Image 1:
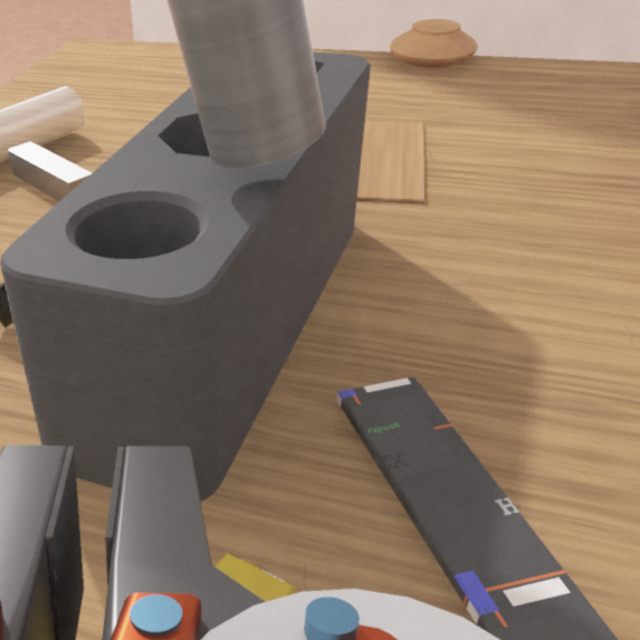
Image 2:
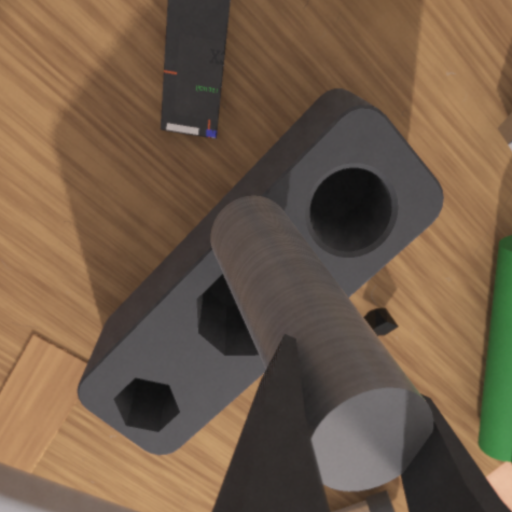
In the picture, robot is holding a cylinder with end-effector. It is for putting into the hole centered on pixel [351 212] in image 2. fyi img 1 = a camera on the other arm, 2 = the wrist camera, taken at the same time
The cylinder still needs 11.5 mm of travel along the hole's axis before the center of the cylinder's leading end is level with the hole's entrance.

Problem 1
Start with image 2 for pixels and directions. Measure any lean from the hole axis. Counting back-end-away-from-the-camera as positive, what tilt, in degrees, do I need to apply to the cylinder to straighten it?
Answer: -10 degrees

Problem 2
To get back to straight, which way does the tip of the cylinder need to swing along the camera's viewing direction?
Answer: Away from the camera

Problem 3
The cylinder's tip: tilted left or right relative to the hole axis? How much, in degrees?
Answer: 9 degrees left

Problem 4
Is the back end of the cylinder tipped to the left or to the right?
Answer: right

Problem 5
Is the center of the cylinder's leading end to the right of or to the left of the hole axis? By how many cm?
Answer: 3.99 cm left
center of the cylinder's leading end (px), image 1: (266, 140)
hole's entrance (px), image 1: (136, 222)
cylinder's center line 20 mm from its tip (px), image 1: (249, 64)
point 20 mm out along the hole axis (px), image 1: (129, 147)
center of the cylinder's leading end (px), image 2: (251, 236)
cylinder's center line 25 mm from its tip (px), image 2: (267, 264)
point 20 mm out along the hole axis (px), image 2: (360, 226)
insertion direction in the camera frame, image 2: [-0.06, -0.52, 0.85]
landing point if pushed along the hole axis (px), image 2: (250, 227)
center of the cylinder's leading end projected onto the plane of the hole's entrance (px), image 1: (265, 180)

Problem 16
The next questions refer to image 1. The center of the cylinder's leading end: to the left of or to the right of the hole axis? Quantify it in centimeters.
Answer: 3.49 cm right

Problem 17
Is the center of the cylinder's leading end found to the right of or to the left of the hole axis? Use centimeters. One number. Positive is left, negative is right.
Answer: -3.49
